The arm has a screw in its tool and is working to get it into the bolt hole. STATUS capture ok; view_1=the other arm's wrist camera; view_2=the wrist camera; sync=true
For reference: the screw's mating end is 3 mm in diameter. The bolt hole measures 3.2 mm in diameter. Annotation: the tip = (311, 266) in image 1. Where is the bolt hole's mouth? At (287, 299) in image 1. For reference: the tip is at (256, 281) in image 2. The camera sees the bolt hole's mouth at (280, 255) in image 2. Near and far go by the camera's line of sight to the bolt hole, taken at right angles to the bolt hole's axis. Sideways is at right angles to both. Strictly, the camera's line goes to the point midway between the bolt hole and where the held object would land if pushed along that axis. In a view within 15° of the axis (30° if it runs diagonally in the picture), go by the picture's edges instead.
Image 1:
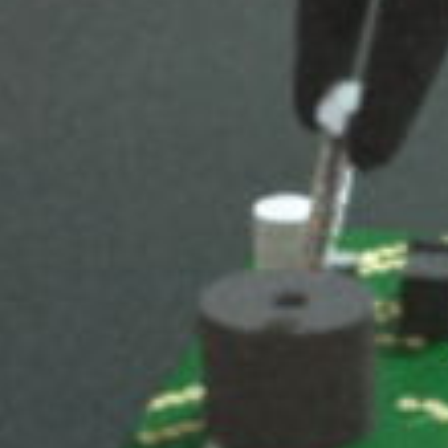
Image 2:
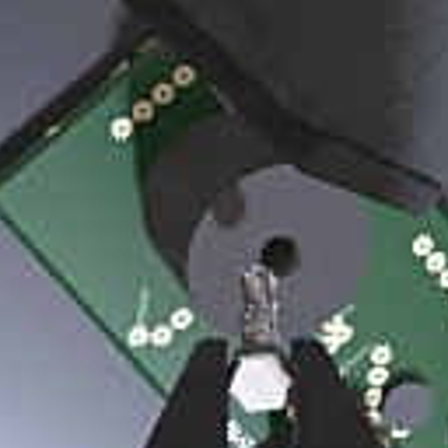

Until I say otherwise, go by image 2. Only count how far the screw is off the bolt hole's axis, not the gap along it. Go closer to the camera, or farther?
Farther.

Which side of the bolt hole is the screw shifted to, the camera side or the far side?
The camera side, 2.4 mm.

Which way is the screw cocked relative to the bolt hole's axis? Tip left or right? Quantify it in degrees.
Right, 14.5°

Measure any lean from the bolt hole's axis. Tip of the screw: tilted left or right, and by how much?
Right by 14.5°

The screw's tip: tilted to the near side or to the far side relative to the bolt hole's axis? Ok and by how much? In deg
Far side, 12.8°

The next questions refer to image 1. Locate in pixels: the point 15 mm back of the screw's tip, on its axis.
(343, 130)

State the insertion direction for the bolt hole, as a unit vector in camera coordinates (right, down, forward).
[0.00, 0.90, 0.44]

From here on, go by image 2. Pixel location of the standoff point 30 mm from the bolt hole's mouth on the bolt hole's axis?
(422, 423)

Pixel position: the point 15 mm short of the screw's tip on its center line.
(259, 363)

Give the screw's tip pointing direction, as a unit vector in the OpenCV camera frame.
[0.01, -0.29, 0.96]

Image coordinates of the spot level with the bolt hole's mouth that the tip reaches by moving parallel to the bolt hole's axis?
(238, 259)

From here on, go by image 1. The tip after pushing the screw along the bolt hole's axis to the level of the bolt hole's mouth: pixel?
(312, 311)

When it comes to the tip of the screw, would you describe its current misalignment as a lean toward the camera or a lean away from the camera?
Away

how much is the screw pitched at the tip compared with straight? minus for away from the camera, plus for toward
-15.8°

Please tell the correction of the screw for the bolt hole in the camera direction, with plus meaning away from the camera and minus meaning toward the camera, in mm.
+3.0 mm

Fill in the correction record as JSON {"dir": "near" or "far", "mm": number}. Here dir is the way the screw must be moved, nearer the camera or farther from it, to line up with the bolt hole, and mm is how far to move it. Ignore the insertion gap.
{"dir": "far", "mm": 3.0}
